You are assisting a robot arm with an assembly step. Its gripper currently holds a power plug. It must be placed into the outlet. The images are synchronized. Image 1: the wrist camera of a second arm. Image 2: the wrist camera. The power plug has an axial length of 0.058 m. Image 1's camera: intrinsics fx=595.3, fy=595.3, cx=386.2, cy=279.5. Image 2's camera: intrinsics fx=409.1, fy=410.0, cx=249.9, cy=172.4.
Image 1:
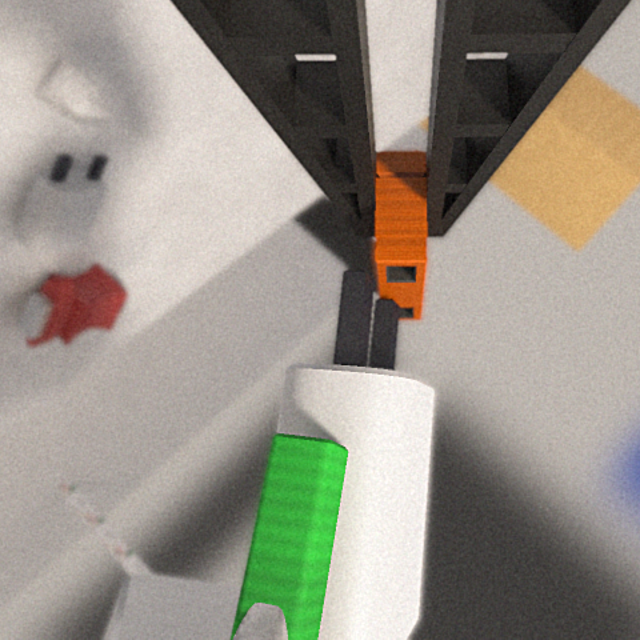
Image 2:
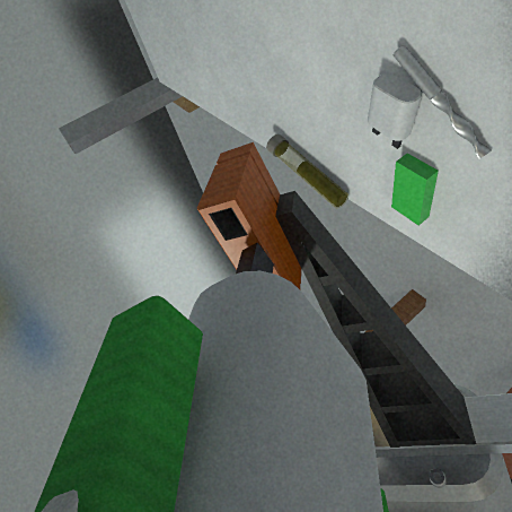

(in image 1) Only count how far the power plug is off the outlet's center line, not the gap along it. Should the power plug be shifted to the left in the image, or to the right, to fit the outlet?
It should be shifted to the right.
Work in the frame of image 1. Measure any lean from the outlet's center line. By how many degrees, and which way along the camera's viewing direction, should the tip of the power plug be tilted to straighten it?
8° away from the camera
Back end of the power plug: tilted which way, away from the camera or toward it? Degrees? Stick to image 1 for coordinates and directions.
Away from the camera, 8°
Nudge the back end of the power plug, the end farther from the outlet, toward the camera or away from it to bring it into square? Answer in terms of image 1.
Toward the camera
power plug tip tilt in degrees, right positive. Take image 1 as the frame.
5
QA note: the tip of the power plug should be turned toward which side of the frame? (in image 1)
Left
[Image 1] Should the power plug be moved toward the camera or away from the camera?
away from the camera
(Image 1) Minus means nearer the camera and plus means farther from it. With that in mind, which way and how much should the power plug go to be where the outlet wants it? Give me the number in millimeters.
+9 mm
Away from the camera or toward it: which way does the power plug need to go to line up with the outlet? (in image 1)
away
